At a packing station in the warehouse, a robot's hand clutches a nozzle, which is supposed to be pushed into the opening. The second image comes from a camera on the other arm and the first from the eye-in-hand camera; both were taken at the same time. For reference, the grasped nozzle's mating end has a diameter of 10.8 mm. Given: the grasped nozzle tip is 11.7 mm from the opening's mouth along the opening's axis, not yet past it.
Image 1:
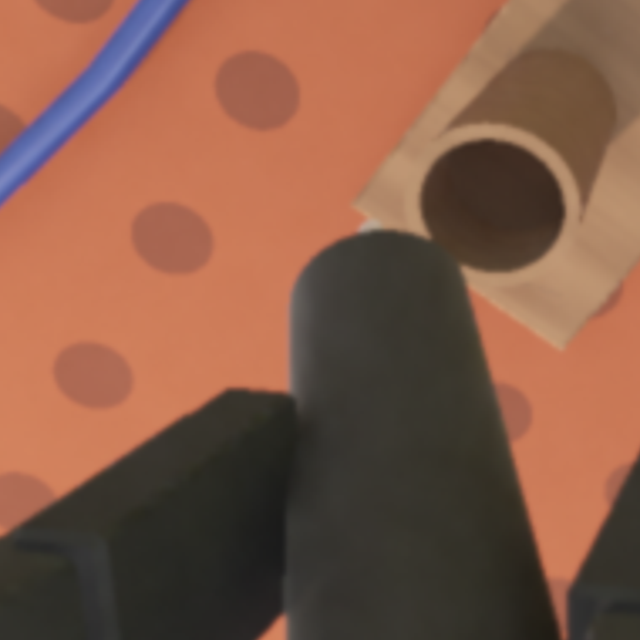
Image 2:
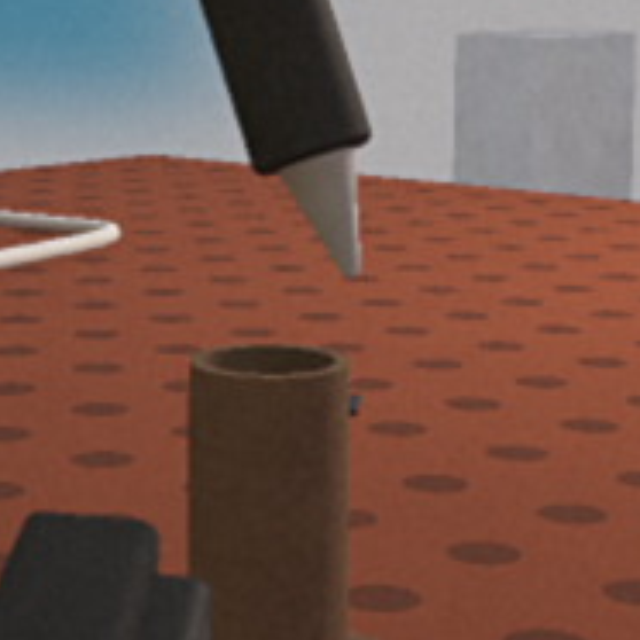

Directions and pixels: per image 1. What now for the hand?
Swing the nozzle's rear end 19 deg to the left and 8 deg toward the top of the picture, pivoting on its tip. Move the nozzle 11 mm to the right. Then guide it straight in.
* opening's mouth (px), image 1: [492, 207]
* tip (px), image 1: [371, 227]
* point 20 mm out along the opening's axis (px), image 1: [454, 268]
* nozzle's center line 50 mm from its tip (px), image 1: [411, 531]
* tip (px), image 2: [352, 276]
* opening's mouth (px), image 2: [269, 359]
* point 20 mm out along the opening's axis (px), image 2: [270, 209]
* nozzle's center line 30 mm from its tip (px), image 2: [282, 58]
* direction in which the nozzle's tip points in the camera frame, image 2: [0.30, 0.95, -0.09]
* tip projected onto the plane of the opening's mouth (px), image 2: [351, 364]
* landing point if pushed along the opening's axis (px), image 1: [401, 194]
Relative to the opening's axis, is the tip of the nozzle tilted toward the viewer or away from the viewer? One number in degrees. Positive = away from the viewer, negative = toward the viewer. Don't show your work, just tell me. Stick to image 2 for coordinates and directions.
-9
